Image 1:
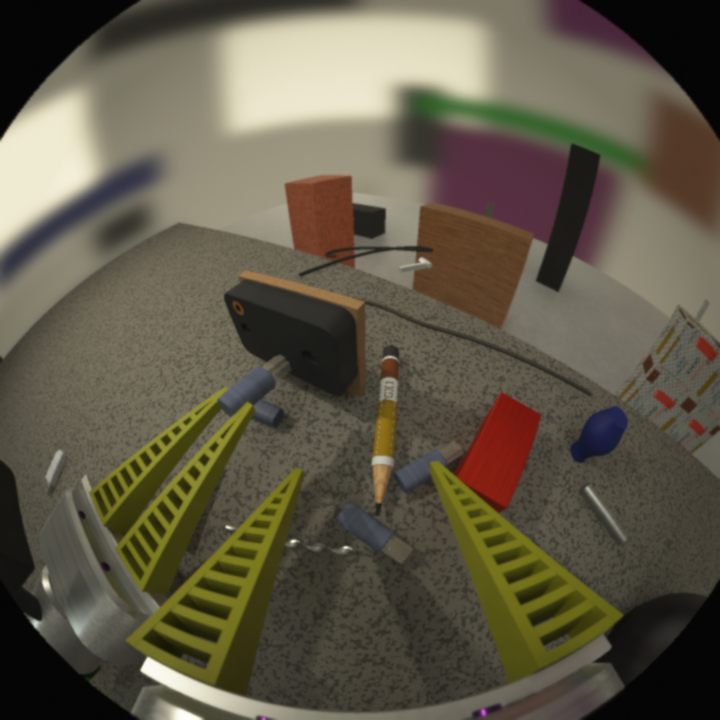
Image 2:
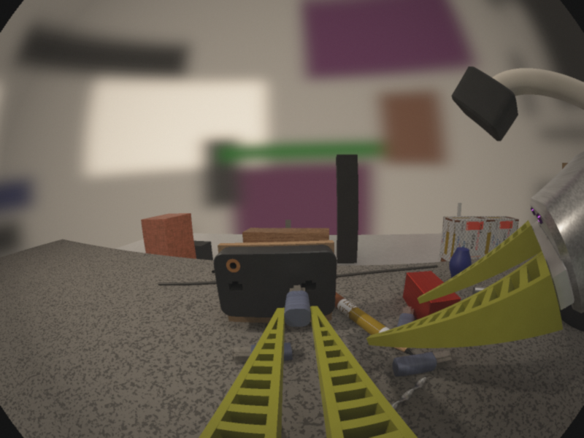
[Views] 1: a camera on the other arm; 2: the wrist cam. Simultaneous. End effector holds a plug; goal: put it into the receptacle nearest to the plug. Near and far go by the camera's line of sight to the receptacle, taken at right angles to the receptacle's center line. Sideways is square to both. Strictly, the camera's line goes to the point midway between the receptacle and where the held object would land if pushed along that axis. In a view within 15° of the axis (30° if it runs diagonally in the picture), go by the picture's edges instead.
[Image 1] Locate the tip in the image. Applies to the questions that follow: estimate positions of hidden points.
[283, 362]
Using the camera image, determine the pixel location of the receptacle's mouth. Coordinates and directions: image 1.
[309, 357]
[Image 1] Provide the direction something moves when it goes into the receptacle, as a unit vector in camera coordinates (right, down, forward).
[0.50, -0.64, 0.58]
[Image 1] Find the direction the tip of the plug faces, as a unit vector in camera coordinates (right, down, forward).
[0.51, -0.52, 0.68]
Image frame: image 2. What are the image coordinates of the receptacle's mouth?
[308, 286]
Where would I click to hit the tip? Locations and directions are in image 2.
[297, 291]
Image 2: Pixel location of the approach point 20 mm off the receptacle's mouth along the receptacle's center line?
[310, 298]
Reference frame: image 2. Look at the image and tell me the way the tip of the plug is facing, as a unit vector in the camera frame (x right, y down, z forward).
[0.03, 0.00, 1.00]
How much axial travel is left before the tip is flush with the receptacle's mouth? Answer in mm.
13.0 mm
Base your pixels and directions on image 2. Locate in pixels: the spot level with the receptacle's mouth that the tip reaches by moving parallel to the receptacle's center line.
[297, 284]
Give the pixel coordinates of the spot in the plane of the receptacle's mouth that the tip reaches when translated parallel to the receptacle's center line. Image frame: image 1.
[296, 349]
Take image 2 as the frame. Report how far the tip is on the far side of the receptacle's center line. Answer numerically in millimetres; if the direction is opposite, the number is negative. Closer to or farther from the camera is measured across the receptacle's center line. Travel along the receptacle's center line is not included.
-3.3
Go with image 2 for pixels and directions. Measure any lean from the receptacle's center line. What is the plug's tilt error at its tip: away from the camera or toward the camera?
The tip is off by 9° away from the camera.
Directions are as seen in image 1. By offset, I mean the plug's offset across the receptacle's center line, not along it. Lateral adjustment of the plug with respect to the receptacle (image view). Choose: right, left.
Right
